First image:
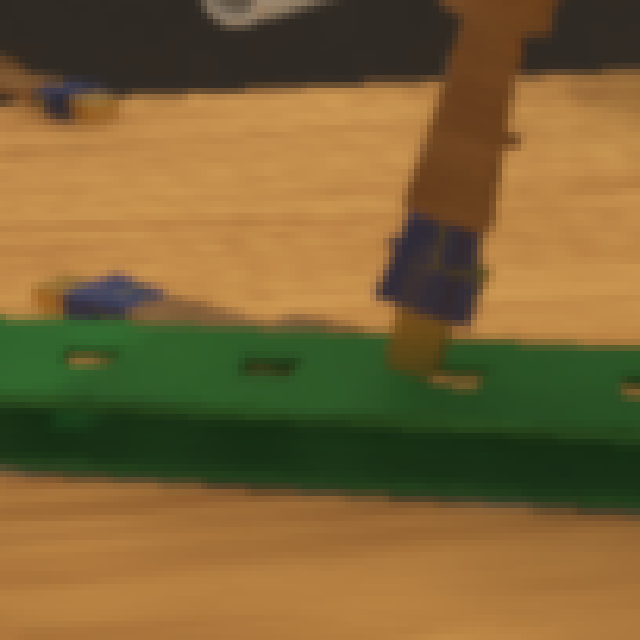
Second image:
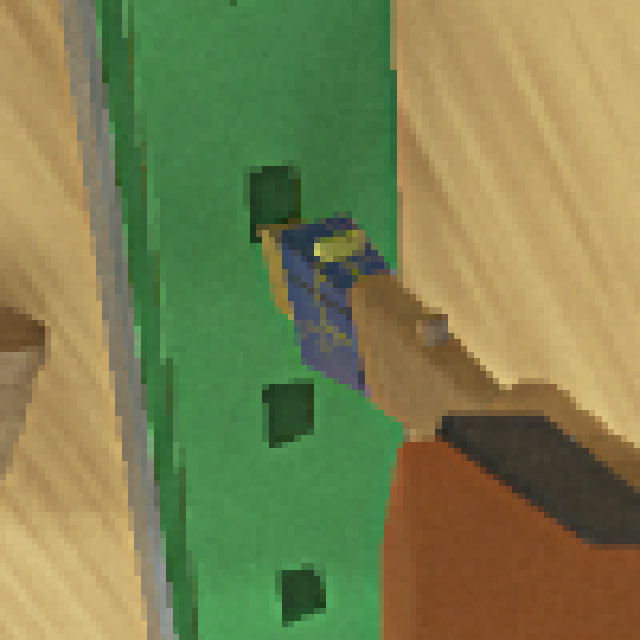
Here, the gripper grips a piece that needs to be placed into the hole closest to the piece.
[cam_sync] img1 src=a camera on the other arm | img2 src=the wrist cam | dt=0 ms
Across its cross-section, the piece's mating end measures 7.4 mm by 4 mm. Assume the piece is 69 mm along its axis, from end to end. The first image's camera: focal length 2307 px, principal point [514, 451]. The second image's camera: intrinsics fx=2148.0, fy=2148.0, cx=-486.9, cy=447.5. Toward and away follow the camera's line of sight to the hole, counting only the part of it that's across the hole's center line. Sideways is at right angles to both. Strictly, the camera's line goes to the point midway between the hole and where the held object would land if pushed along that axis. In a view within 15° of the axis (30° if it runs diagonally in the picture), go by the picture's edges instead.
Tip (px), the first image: [410, 366]
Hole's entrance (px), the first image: [455, 375]
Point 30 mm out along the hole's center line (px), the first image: [433, 149]
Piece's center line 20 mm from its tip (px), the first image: [444, 227]
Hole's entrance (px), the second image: [274, 201]
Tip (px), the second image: [288, 257]
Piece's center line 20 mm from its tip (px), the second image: [375, 332]
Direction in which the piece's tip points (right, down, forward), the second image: [-0.01, -0.37, 0.93]
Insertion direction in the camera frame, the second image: [-0.09, -0.63, 0.77]
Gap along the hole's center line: 1.2 mm
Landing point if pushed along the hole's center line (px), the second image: [283, 249]
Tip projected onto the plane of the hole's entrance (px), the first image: [411, 375]
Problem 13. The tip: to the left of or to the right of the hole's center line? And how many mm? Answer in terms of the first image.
5.3 mm left
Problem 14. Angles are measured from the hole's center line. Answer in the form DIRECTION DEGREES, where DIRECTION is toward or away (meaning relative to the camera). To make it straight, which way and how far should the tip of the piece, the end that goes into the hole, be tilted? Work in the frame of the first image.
toward 6
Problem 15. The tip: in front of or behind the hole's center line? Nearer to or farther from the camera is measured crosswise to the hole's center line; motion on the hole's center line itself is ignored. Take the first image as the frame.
Behind
